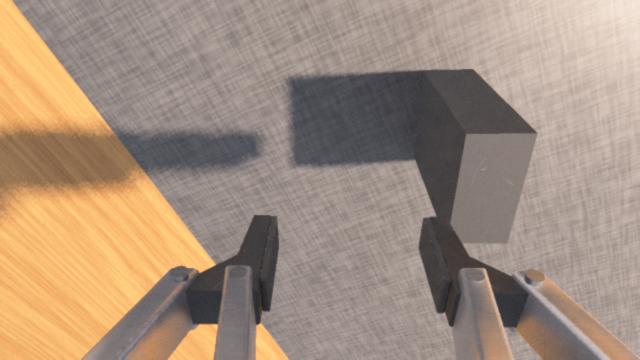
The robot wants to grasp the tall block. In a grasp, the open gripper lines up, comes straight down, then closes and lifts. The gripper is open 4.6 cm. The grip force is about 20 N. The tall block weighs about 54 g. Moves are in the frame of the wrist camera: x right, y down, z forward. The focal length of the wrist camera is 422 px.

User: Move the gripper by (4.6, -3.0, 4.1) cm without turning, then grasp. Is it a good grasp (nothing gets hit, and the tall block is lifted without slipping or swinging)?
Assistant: Yes

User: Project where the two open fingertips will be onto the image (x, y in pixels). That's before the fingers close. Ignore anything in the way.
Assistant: (397, 146) and (506, 147)

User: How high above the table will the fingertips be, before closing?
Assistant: 2.3 cm
